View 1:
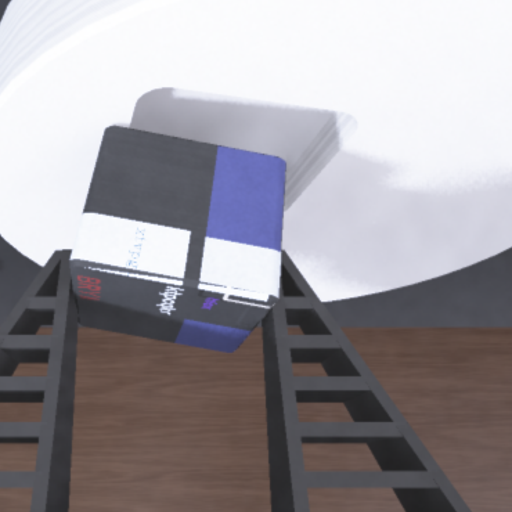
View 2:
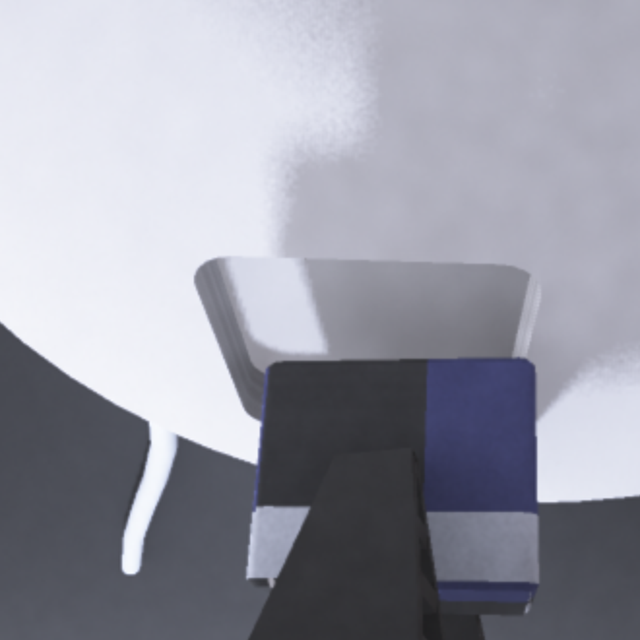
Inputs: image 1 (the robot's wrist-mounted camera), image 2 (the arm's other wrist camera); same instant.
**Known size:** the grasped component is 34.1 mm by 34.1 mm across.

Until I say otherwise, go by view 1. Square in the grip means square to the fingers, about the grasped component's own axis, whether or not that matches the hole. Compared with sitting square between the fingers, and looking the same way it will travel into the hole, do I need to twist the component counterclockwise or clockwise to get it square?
counterclockwise

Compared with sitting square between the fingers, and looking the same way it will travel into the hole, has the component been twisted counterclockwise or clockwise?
clockwise

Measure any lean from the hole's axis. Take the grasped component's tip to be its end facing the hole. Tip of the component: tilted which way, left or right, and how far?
9° to the right

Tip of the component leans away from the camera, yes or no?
Yes

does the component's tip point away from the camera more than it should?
yes

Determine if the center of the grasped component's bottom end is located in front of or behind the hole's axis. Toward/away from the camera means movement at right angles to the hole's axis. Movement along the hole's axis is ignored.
behind

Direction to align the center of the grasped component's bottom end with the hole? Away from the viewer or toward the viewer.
toward

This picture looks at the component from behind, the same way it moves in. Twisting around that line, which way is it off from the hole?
Counterclockwise.

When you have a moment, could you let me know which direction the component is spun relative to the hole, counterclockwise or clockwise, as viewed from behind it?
Counterclockwise
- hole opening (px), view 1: [223, 164]
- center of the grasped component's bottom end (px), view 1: [185, 186]
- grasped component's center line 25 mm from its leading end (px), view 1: [166, 298]
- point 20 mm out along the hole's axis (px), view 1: [229, 254]
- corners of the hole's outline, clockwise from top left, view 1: [140, 82], [370, 115], [279, 219], [109, 202]
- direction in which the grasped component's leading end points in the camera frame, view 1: [0.15, -0.86, 0.48]
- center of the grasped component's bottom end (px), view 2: [411, 404]
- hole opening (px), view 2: [372, 360]
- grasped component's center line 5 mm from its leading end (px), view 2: [410, 437]
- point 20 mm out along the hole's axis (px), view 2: [364, 493]
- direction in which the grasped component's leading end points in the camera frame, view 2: [0.03, -0.96, 0.28]
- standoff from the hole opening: 3.0 mm
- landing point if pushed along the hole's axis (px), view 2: [412, 386]
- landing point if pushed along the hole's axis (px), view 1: [184, 174]
